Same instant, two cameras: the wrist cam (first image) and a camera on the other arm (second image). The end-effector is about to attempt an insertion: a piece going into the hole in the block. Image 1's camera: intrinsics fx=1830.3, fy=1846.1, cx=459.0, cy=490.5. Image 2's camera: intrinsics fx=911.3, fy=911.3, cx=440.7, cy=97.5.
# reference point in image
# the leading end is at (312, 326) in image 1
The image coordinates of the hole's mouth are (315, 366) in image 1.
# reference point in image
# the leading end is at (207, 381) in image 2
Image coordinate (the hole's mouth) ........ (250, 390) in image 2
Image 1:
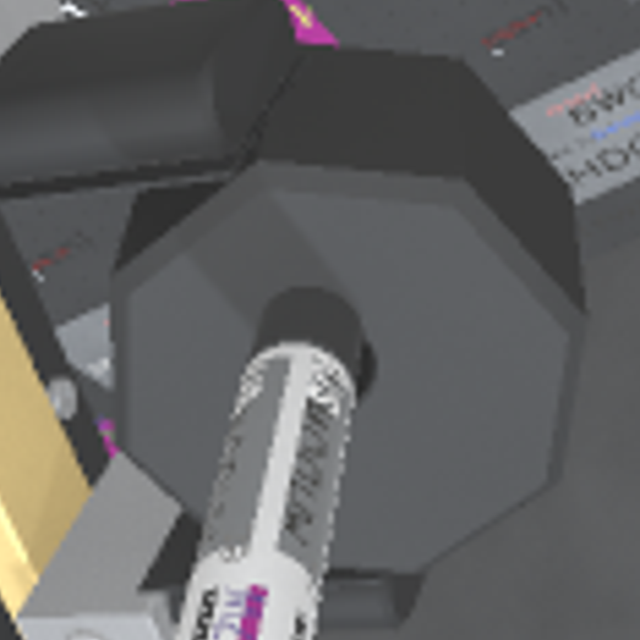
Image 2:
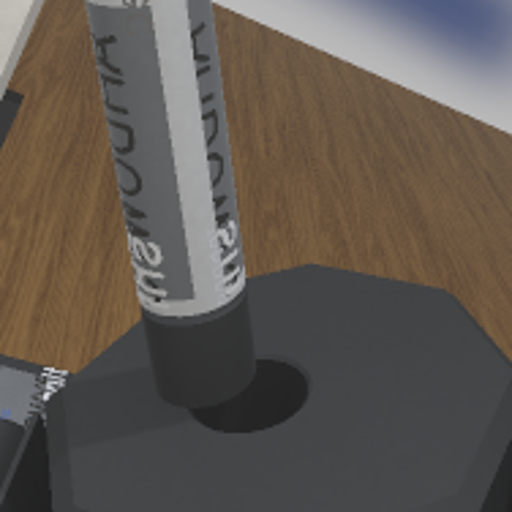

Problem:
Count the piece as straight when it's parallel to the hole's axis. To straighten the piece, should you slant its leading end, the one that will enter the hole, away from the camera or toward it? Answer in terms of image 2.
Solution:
toward
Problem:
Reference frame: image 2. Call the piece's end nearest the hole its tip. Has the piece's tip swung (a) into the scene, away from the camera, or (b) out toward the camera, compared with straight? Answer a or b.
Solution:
a
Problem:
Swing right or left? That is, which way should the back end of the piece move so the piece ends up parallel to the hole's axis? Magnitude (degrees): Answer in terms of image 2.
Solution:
1.4° right
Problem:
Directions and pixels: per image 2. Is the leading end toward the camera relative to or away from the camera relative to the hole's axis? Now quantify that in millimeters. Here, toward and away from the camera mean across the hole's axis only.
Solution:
2 mm away
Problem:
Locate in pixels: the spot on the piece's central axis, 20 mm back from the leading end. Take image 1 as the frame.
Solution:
(285, 449)
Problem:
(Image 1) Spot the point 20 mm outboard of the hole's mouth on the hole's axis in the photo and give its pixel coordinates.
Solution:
(301, 491)
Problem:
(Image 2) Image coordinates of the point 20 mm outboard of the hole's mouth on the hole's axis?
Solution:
(231, 204)
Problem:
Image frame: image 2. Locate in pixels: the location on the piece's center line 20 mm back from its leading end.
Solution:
(180, 201)
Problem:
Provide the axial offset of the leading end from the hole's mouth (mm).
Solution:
0
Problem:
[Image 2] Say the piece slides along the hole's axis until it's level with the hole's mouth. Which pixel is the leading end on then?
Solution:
(207, 384)
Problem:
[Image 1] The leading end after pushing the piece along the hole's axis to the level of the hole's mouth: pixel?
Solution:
(312, 324)
